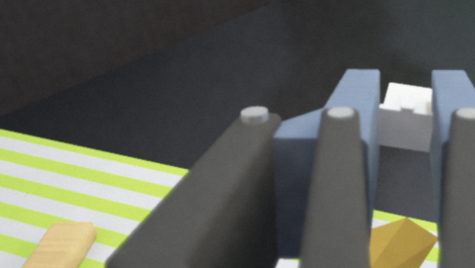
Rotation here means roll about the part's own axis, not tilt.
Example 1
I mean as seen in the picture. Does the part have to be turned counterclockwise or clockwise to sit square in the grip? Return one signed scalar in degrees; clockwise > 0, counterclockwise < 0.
-7

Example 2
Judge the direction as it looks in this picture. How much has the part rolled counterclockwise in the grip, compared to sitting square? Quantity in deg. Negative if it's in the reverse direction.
-7

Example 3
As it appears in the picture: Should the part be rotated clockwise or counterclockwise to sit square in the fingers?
counterclockwise
